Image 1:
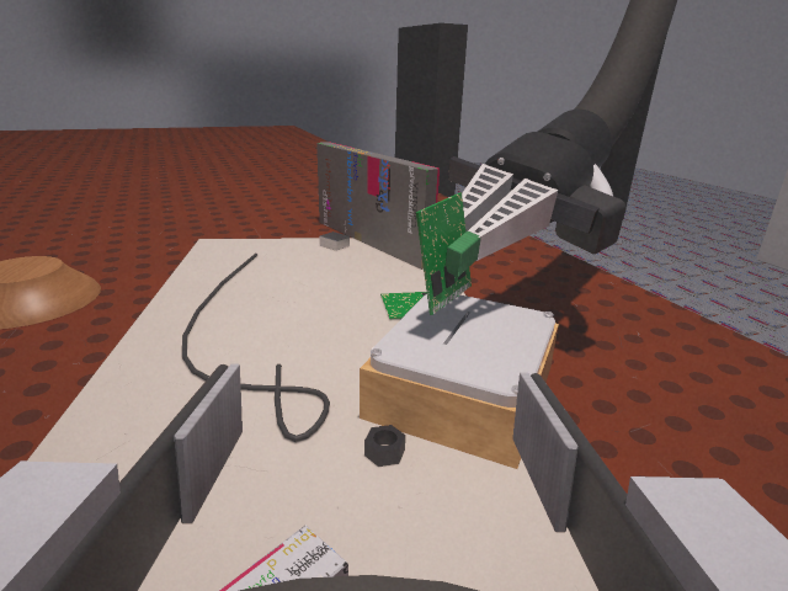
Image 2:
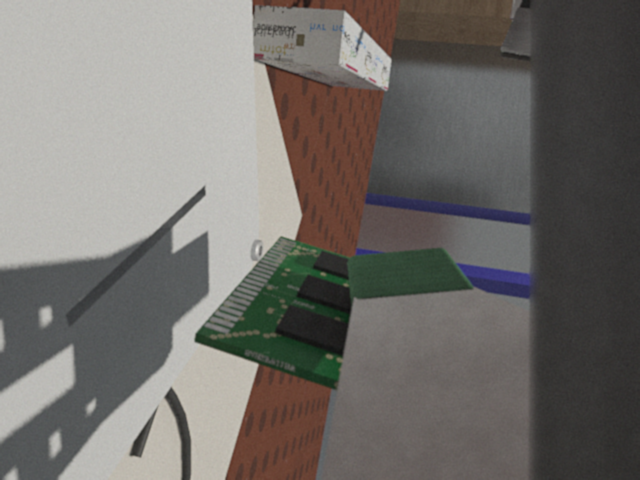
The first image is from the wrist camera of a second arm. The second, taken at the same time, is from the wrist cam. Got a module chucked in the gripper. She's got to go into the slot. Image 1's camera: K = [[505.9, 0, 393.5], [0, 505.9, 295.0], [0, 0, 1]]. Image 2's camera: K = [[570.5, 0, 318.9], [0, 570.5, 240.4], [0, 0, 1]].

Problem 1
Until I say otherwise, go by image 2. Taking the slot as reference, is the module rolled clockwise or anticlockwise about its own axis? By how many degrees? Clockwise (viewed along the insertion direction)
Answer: Clockwise, 12°
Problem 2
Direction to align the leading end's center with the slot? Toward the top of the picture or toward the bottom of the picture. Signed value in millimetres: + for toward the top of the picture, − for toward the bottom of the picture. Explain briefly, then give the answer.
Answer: Leading end at (245, 277), slot at (150, 242)
Gap along the axis ≈ 17.7 mm
Pushed straight in, it lands at (156, 262)
Its miss has a component of 18.8 px toward the bottom of the picture
Scale that way ≈ 5.47 px/mm
Offset = 18.8 / 5.47 = 3.4 mm
Answer: 3.4
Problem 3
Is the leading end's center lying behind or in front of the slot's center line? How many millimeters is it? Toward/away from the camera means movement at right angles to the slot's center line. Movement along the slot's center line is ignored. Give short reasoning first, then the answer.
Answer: Image 2: leading end at (245, 277), slot at (150, 242)
Image 1: leading end at (451, 299), slot at (457, 326)
Let g be the gap along the axis, d the offset away from image 2's camera, and s the offset downward in image 2
s ≈ 3.4 mm
In image 2 it looks 17.3 mm out along the axis: 0.88 g + 0.47 d - 0.01 s = 17.3
In image 1 it looks 15.8 mm out along the axis: 0.89 g - 0.3 d + 0.35 s = 15.8
Solving: g = 17.7 mm, d = 3.8 mm
Answer: Behind, 3.8 mm
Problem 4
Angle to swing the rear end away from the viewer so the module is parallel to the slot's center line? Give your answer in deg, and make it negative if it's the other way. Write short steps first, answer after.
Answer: If it were straight, the module would be seen about 71° from end-on
It's seen about 78° from end-on
Its rear end leans 78 - 71 = 7° away from the viewer, so its leading end points toward the viewer
Answer: -7
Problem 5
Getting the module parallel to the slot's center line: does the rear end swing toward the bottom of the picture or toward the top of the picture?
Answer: Up
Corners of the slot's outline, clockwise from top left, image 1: (467, 311), (470, 312), (446, 344), (442, 343)
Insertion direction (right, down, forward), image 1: [-0.03, 0.91, 0.41]
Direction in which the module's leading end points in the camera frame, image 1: [0.15, 0.93, 0.35]
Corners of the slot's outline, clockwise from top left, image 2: (65, 314), (205, 184), (206, 195), (69, 327)
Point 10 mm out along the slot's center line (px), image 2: (201, 250)
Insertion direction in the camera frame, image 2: [-0.97, -0.14, 0.21]
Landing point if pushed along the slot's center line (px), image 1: (449, 325)
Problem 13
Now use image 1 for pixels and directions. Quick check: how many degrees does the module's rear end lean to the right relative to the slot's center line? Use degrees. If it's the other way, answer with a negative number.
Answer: -11
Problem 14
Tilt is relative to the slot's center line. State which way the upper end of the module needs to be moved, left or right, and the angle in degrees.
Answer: Right, 11 degrees
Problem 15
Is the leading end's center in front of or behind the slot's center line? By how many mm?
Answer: Behind, 0.3 mm
